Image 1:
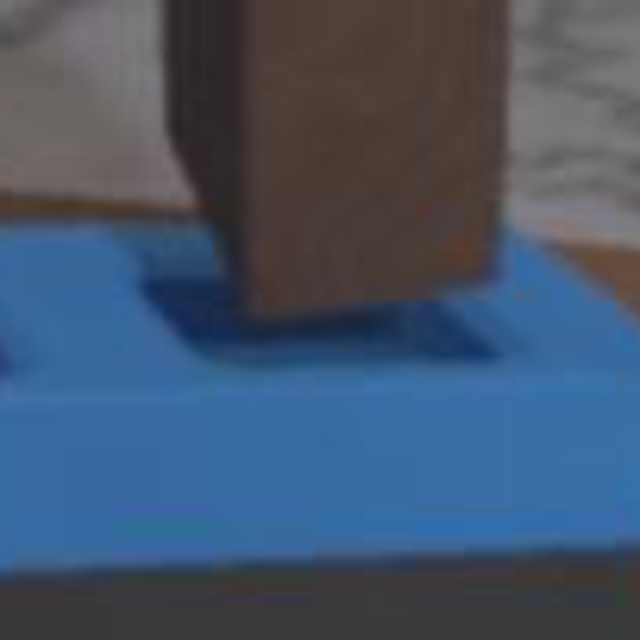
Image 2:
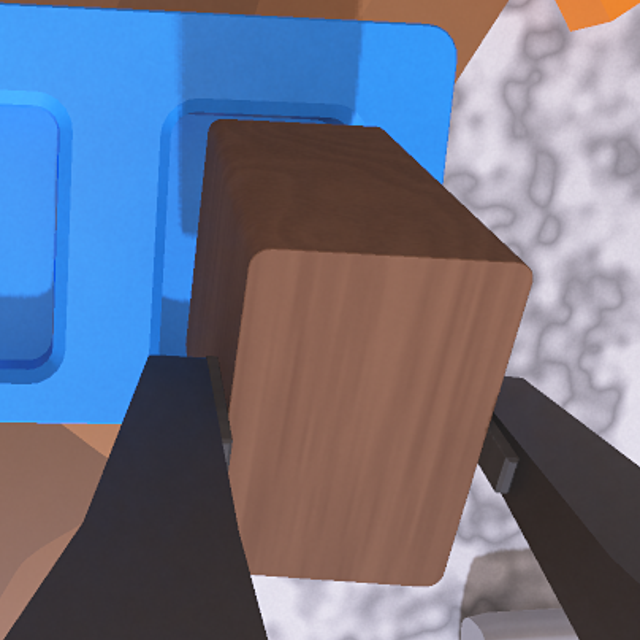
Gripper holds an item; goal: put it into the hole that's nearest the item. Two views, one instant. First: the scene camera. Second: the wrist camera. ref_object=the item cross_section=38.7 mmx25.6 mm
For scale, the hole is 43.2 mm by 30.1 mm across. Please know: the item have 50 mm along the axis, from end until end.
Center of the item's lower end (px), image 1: [328, 203]
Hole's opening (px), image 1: [319, 305]
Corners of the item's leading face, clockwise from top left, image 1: [159, 124], [403, 92], [506, 286], [247, 322]
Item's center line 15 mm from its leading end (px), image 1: [328, 60]
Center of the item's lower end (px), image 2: [279, 248]
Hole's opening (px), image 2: [257, 249]
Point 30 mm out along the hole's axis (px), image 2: [318, 272]
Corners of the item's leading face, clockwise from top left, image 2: [209, 117], [389, 127], [341, 363], [184, 354]
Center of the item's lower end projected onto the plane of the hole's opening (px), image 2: [262, 242]
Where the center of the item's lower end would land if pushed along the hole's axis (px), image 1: [324, 302]

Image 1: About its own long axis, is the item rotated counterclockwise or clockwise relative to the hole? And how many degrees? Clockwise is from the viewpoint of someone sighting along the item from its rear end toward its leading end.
0°

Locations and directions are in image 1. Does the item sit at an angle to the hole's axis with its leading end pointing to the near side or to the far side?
Far side

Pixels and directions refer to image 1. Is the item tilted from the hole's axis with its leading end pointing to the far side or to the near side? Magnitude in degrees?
Far side, 17°

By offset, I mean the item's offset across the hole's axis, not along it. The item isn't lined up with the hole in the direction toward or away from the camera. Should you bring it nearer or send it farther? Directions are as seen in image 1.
Nearer

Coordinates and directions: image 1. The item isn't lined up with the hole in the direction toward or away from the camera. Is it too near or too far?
Too far

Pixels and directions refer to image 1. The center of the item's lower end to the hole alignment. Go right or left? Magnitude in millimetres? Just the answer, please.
Left, 0.5 mm

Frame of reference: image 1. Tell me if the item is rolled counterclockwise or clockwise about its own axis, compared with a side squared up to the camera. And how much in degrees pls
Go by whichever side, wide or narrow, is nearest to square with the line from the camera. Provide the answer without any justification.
Counterclockwise, 14°

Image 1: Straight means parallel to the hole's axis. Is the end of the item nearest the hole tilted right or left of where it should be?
right

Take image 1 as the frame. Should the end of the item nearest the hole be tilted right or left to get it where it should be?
left

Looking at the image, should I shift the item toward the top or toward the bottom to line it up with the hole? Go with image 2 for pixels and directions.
Shift it toward the bottom of the image.

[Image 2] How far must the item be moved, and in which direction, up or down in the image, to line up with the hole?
1.3 mm down
